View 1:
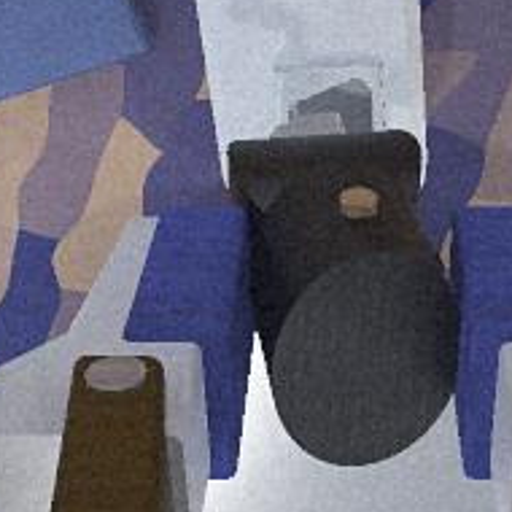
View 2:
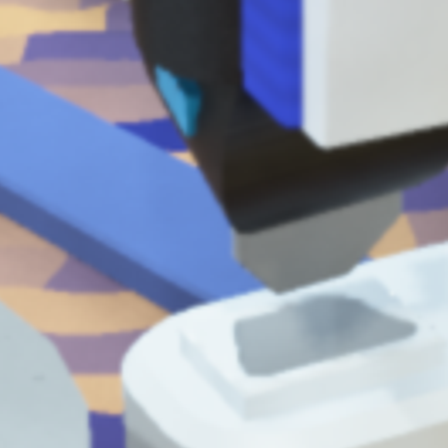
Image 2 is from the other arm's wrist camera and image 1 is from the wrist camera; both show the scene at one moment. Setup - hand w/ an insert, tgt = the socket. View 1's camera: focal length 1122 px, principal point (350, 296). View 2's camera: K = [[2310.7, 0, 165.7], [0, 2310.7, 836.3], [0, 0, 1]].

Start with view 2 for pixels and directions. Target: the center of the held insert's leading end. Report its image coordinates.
(305, 270)

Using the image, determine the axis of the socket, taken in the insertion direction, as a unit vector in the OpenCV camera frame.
[0.05, 0.75, 0.66]

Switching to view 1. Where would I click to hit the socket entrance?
(333, 143)

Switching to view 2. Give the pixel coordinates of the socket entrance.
(311, 330)

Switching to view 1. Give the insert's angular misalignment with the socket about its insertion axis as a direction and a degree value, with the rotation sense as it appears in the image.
clockwise 6.3 deg

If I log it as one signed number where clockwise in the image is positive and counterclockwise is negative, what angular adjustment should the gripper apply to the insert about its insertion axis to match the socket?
-6.3°

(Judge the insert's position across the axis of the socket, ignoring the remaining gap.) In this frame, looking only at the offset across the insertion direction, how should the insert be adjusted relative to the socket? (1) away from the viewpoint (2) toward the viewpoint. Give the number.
1

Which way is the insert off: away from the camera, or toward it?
toward

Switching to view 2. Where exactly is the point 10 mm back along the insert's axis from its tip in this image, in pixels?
(302, 176)

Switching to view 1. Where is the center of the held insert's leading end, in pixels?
(291, 142)

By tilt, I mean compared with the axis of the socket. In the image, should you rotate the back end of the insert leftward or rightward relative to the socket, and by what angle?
Leftward, 12.6°

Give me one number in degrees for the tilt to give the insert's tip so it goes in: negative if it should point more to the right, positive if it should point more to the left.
-12.6°

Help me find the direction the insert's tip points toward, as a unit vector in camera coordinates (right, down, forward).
[-0.21, -0.60, 0.77]

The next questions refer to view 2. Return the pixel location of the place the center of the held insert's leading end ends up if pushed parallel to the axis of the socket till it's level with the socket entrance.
(305, 301)

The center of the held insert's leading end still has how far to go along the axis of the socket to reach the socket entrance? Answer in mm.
2.9 mm

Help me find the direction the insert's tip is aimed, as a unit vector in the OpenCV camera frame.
[0.07, 0.57, 0.82]

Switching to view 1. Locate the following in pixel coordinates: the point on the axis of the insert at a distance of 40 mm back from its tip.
(365, 356)

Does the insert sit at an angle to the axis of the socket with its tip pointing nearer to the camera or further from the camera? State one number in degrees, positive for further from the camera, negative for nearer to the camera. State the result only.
-5.3

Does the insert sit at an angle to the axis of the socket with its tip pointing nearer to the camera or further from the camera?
nearer

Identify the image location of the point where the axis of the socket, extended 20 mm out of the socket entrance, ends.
(330, 219)

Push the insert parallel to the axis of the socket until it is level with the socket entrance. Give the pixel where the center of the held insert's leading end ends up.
(293, 132)
